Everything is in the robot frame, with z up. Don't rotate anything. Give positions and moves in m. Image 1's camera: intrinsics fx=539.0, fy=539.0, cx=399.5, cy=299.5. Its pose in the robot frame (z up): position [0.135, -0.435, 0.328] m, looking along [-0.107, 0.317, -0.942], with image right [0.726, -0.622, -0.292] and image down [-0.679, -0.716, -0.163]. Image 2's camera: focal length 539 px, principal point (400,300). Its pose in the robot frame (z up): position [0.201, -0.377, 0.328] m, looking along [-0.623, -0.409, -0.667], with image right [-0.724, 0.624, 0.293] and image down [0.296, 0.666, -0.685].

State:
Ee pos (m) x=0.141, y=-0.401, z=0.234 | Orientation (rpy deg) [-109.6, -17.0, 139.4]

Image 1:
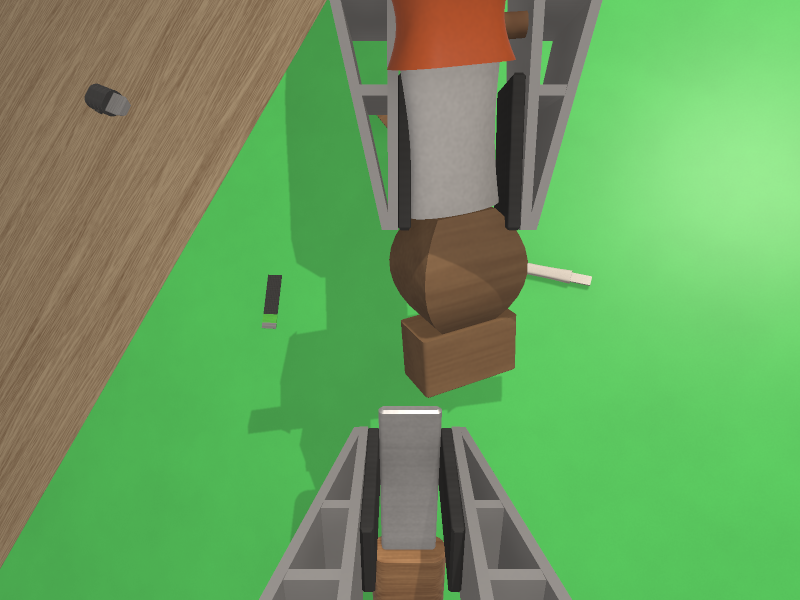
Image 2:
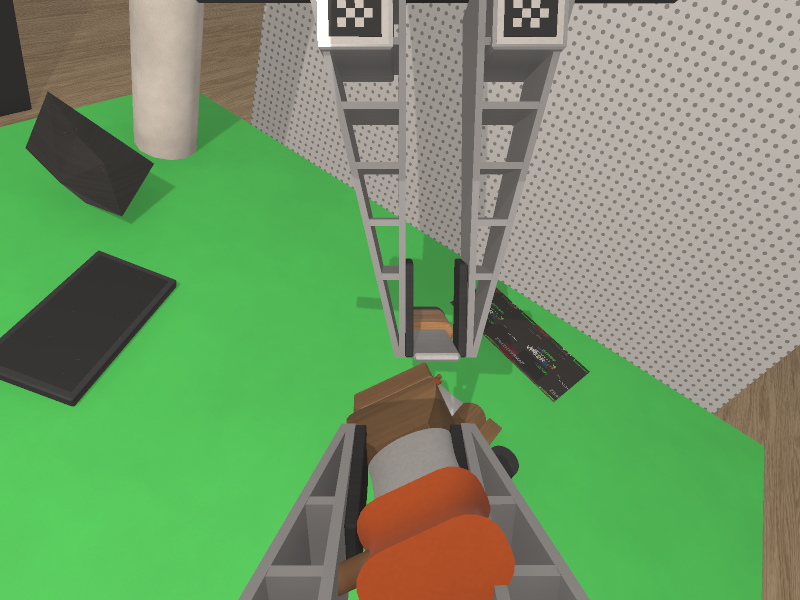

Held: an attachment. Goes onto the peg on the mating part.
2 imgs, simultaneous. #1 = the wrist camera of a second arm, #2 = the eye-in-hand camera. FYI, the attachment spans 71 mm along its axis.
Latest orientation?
[-109.6, -17.0, 139.4]
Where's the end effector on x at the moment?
0.141 m
